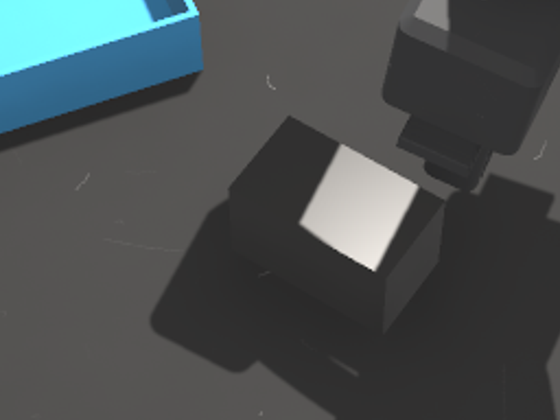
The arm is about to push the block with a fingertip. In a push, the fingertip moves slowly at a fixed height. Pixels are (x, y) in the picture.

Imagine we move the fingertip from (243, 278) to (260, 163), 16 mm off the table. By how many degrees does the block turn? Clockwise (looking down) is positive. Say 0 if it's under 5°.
45
